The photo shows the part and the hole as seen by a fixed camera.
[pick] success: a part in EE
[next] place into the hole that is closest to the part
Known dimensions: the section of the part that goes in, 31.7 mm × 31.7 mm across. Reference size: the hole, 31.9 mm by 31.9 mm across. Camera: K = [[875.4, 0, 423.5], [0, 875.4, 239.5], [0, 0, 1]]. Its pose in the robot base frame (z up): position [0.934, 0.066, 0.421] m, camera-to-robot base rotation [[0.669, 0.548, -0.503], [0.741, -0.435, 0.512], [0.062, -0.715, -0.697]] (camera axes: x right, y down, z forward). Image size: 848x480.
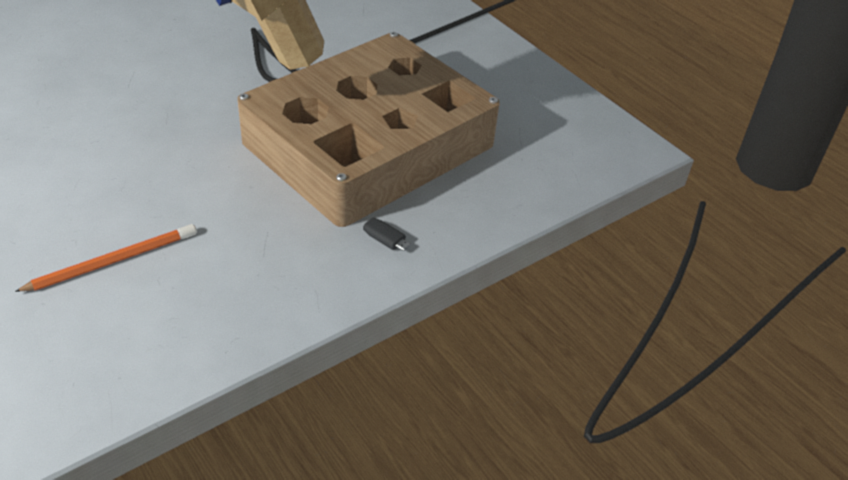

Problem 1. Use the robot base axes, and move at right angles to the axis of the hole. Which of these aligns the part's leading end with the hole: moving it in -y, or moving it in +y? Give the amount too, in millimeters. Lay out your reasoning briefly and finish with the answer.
Move right ≈ 0.7 mm, along [0.58, 0.82, 0.00]
Move away from the camera ≈ -1.2 mm, along [-0.82, 0.58, 0.00]
y: 0.7 × 0.82 + -1.2 × 0.58 = -0.1 mm
So: -y, 0.1 mm
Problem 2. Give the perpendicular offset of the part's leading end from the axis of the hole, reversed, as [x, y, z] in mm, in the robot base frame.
[1.4, -0.1, 0.0]
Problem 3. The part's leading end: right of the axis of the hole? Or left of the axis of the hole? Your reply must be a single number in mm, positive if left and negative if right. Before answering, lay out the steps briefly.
Tip at (302, 51), hole at (305, 110)
Gap along the axis ≈ 48.8 mm
Pushed straight in, it lands at (304, 109)
Its miss has a component of 1.0 px left
Scale that way ≈ 1.39 px/mm
Offset = 1.0 / 1.39 = 0.7 mm
So: 0.7
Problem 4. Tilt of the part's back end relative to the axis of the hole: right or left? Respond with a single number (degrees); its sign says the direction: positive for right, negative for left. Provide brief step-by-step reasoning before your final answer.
Tip at (302, 51)
30 mm back along its center line: (285, 18)
If it were straight, that would be at (300, 12)
The difference has a component of 14.9 px left
At about 1.53 px/mm, that's 14.9 / 1.53 = 9.7 mm
Its back end leans asin(9.7 / 30) = 19° that way, so its tip points right
So: -19
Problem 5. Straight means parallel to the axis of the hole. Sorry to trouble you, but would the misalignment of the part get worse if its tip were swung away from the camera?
Yes
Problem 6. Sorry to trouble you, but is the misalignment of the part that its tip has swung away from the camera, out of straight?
Yes
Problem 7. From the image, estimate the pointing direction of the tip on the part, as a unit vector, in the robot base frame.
[0.07, 0.35, -0.93]
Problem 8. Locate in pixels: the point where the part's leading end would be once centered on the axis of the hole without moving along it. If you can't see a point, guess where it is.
(303, 52)
